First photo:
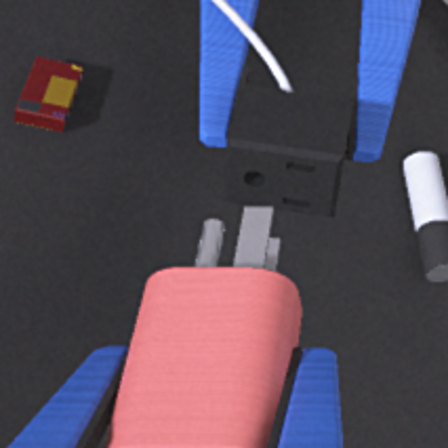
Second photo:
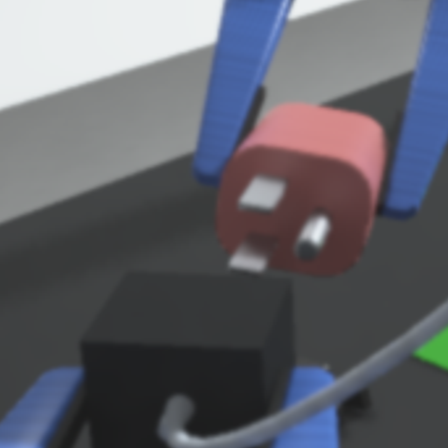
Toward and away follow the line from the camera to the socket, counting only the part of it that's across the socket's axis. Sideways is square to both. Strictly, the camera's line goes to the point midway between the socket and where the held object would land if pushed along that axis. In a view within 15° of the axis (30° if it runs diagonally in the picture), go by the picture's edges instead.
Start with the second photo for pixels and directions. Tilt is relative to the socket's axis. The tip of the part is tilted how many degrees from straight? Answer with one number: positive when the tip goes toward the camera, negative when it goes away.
+9°

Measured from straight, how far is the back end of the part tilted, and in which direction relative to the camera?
9°, away from the camera

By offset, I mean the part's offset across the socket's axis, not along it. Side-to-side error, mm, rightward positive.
2.6 mm

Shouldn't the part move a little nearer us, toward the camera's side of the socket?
No

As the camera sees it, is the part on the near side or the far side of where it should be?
the near side
